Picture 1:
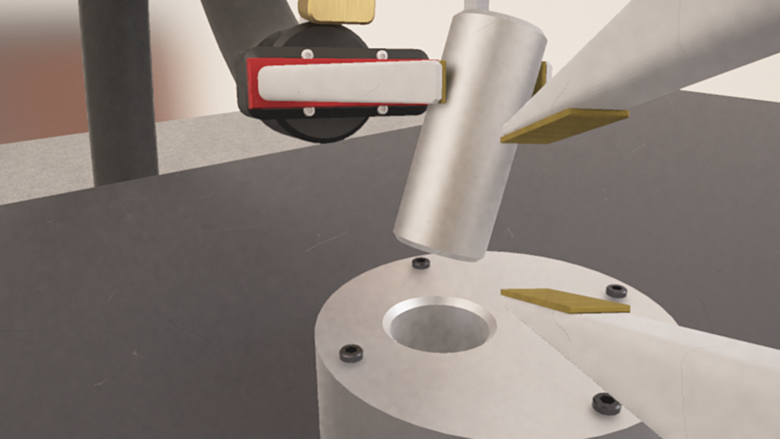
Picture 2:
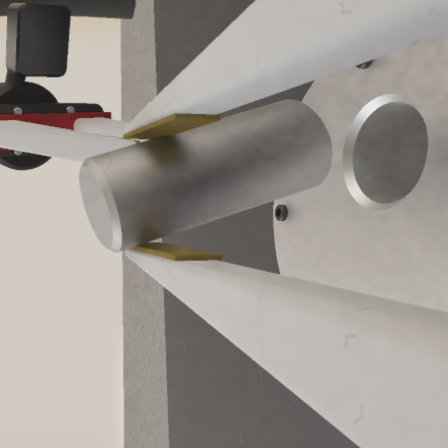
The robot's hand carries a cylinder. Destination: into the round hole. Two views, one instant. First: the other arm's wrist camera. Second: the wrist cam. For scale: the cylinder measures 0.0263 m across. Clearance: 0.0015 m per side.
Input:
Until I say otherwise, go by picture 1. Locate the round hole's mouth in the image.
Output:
(439, 322)
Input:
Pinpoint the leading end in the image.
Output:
(436, 249)
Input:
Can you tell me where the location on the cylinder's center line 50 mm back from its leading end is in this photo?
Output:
(487, 73)
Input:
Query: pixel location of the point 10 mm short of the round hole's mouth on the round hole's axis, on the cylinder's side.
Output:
(440, 291)
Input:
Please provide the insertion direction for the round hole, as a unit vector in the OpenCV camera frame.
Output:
[0.01, 0.94, 0.35]
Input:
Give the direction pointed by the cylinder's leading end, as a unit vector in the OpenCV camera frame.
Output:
[-0.27, 0.96, 0.10]
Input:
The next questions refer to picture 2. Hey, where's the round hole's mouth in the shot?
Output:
(380, 152)
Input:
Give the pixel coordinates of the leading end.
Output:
(300, 143)
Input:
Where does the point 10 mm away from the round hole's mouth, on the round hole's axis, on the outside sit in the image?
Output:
(346, 150)
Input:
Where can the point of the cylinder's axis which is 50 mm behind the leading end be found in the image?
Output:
(141, 192)
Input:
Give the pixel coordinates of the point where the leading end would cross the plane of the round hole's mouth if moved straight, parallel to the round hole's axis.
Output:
(380, 148)
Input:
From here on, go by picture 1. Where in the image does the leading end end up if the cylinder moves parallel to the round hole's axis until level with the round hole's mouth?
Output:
(435, 323)
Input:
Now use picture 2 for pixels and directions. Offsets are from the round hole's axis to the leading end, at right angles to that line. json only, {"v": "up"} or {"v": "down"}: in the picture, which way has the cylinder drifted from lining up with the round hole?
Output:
{"v": "up"}
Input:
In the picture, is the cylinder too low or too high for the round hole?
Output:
It's too high in the picture.
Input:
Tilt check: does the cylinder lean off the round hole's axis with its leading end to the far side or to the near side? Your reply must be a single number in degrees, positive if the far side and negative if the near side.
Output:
11
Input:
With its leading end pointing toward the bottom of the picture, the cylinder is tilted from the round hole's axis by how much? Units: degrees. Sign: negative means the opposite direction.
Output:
-19
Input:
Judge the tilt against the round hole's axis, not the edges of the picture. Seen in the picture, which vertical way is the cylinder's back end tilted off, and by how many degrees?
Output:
Down, 19°
